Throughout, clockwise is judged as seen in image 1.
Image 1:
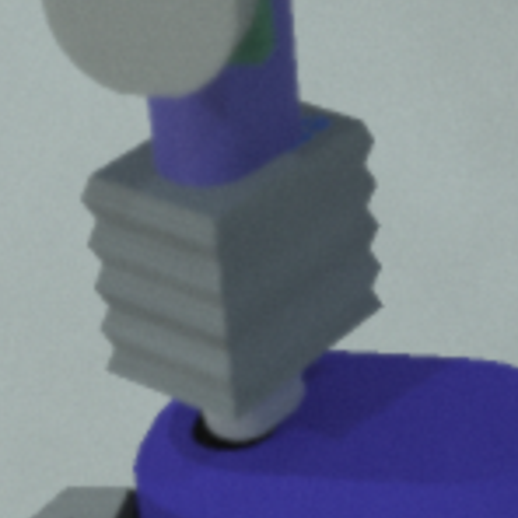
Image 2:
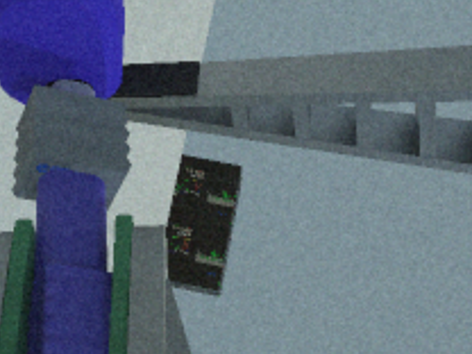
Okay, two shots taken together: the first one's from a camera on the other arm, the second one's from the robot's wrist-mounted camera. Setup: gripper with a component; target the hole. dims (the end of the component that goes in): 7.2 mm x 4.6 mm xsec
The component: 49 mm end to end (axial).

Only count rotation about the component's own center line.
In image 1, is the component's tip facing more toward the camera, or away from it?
away
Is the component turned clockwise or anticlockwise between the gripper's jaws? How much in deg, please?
clockwise, 24 deg
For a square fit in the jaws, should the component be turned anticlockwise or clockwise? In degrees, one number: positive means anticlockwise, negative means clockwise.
+24
